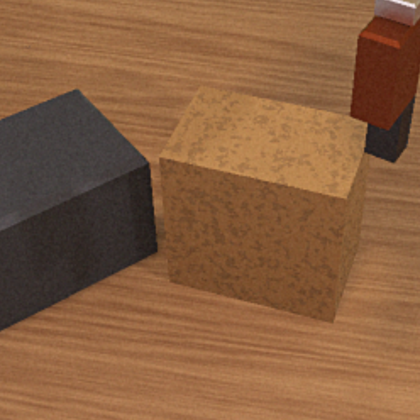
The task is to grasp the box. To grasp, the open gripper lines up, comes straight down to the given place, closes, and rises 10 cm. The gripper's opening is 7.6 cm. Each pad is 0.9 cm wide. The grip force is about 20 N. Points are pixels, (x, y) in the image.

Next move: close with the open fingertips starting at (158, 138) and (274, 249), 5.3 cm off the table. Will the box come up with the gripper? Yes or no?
No
